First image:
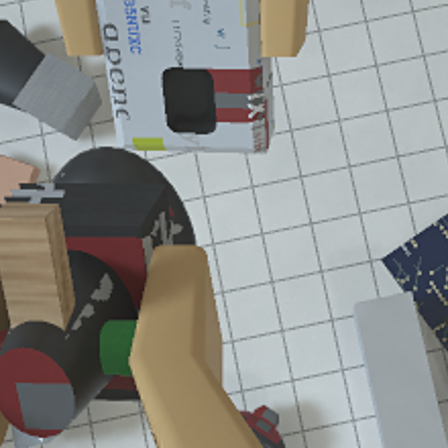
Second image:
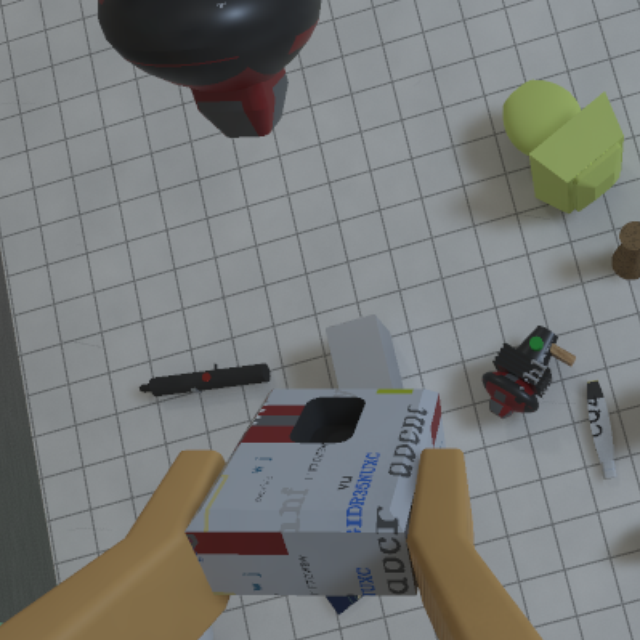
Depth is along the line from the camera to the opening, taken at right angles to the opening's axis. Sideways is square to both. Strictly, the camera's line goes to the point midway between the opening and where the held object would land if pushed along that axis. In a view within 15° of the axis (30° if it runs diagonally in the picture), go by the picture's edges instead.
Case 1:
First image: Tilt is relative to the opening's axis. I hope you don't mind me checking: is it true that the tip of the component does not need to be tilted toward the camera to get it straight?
No

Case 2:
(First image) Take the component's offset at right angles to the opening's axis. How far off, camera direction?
1.6 mm too far from the camera.

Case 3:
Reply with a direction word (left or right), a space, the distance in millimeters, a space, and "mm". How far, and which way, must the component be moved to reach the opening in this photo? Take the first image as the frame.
left 2.5 mm

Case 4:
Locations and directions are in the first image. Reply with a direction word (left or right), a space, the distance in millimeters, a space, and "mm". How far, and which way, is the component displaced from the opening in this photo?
right 2.5 mm
